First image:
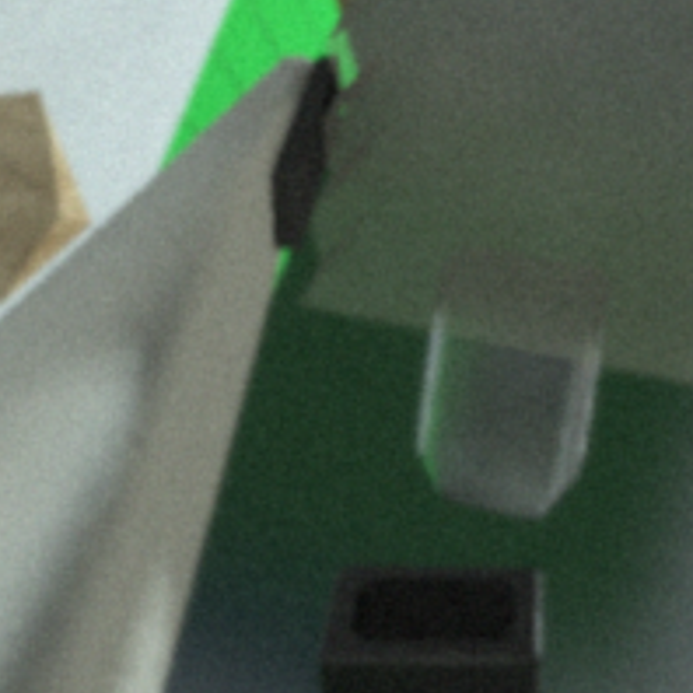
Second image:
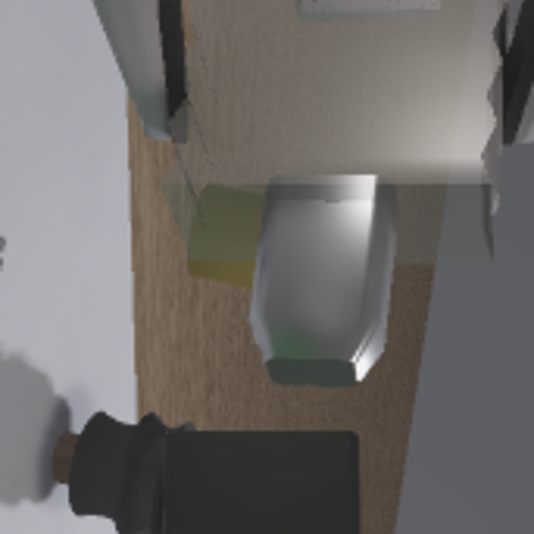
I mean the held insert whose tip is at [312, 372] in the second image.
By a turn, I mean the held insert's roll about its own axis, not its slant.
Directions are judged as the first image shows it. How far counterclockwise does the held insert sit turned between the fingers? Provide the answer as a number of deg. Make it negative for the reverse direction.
-10
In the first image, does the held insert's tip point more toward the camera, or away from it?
Away
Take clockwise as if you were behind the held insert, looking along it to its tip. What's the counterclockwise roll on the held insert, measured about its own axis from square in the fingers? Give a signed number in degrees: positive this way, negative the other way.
-10
